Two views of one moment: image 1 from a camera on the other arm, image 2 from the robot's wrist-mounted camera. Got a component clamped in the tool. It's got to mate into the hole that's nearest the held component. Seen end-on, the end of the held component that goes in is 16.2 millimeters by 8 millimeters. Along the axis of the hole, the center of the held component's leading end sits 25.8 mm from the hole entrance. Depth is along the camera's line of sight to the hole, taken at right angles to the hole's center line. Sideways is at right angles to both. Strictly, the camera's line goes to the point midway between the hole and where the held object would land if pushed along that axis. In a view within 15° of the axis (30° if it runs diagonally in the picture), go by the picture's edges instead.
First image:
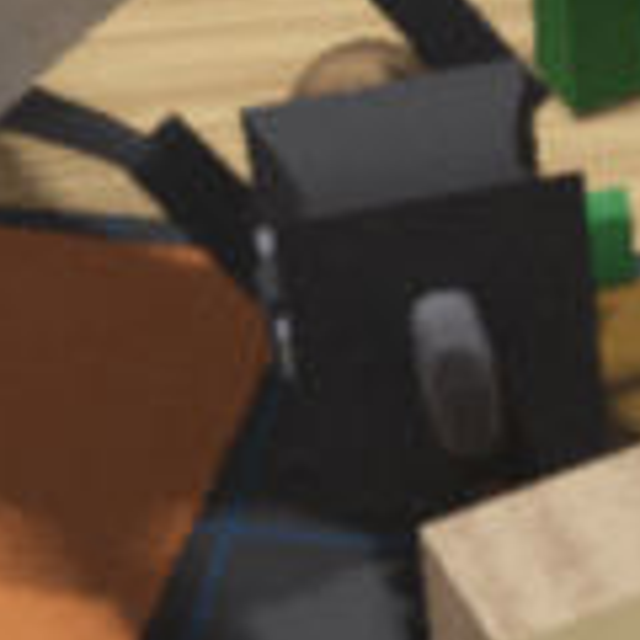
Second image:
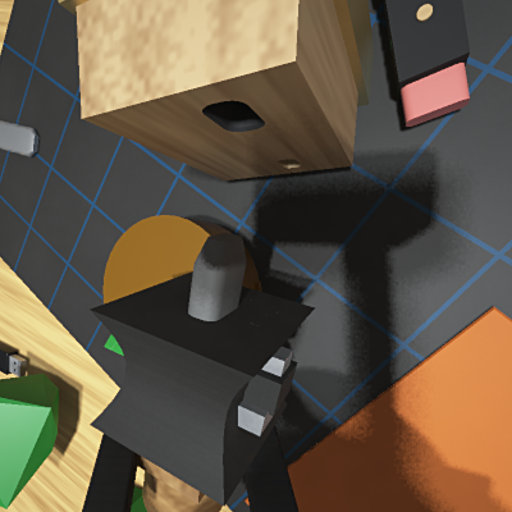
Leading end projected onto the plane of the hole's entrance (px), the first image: (569, 557)
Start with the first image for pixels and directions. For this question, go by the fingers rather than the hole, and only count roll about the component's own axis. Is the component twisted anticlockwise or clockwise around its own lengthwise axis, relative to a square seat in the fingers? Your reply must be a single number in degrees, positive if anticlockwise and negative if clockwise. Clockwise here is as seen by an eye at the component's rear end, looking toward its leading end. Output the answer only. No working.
32
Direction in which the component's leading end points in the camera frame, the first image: [0.22, 0.53, -0.82]
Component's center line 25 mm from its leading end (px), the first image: (437, 318)
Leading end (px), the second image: (225, 237)
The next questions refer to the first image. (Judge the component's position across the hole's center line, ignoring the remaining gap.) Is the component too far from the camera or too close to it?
Too close to the camera, by 3.0 mm.
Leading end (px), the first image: (474, 422)
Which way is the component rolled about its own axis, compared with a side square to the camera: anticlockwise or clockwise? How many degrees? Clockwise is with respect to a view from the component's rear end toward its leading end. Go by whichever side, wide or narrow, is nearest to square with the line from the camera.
Anticlockwise, 10 degrees
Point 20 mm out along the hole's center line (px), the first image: (494, 471)
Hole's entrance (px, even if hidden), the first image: (568, 578)
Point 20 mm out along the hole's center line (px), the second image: (232, 212)
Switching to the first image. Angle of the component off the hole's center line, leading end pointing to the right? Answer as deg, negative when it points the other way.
-9
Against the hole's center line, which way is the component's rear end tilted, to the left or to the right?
Right
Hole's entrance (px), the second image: (234, 118)
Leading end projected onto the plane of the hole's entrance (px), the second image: (227, 113)
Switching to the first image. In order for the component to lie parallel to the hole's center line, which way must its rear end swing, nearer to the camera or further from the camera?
Nearer
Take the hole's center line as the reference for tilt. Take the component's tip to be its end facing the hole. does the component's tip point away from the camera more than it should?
no
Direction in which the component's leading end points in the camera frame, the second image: [0.12, -0.90, -0.42]
